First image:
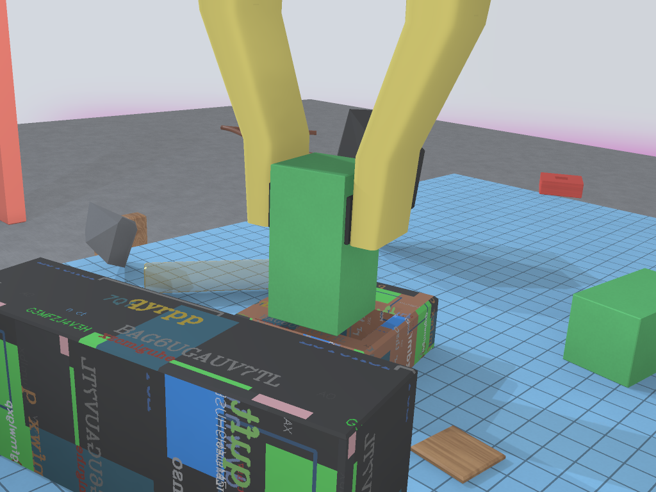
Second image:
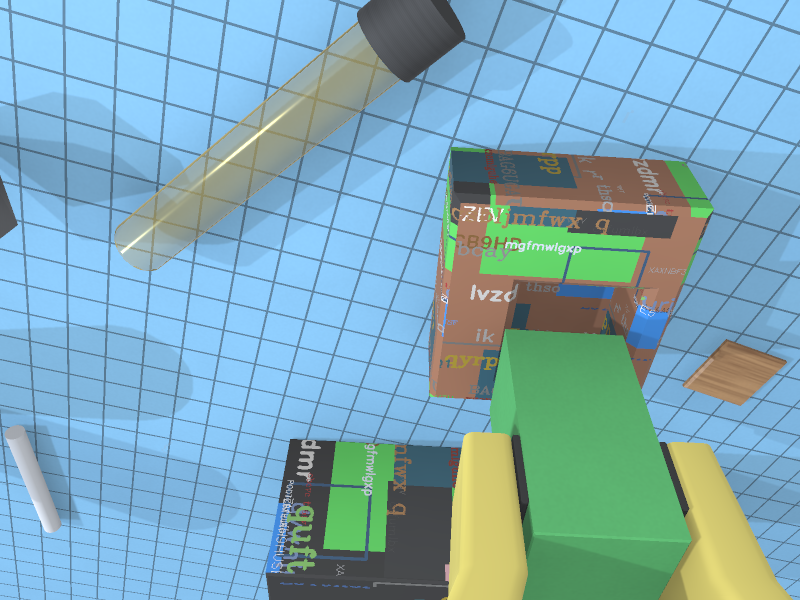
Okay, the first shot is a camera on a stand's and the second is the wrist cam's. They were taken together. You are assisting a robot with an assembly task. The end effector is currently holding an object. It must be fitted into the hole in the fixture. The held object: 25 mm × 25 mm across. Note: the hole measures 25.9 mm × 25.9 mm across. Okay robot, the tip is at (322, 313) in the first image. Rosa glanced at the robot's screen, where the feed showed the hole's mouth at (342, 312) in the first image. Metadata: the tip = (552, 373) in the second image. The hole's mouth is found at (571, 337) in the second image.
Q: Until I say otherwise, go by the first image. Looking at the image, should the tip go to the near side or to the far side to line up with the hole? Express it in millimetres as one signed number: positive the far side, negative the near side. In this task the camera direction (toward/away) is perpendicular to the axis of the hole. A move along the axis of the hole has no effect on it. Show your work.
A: The first image: tip at (322, 313), hole at (342, 312)
The second image: tip at (552, 373), hole at (571, 337)
Let g be the gap along the axis, d the offset away from the first image's camera, and s the offset to the right in the first image
s ≈ -6.6 mm
In the first image it looks -0.6 mm out along the axis: 0.92 g + 0.4 d + 0.01 s = -0.6
In the second image it looks 6.8 mm out along the axis: 0.69 g - 0.72 d - 0.09 s = 6.8
Solving: g = 2.2 mm, d = -6.5 mm
Final answer: 6.5
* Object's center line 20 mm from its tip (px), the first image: (324, 254)
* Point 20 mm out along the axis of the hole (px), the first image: (345, 255)
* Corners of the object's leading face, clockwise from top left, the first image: (268, 317), (309, 293), (374, 309), (337, 336)
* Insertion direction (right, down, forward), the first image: [-0.04, 0.95, 0.32]
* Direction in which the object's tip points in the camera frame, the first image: [-0.04, 0.95, 0.31]
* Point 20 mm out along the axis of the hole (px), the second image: (588, 406)
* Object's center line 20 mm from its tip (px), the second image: (567, 444)
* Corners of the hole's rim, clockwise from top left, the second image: (521, 287), (646, 295), (614, 382), (502, 376)
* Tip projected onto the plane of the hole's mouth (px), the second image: (551, 366)
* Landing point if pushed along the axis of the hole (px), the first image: (322, 319)
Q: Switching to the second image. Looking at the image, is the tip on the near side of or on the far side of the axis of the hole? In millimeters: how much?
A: 7.4 mm to the far side
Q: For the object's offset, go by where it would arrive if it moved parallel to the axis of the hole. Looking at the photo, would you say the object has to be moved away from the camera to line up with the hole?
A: No
